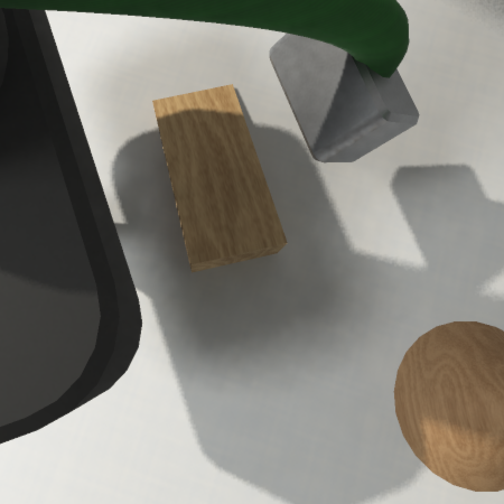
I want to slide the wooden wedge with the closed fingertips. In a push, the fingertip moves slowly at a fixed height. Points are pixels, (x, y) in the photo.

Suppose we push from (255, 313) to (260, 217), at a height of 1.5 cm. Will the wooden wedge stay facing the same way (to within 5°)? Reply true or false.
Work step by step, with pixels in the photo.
In the photo, it goes mostly up.
The center of mass is at (218, 191). Projected to the push's height, it's at (219, 185).
The push's line passes right of the center of mass.
Pushing up, right of the center of mass, turns it counterclockwise.
Answer: false
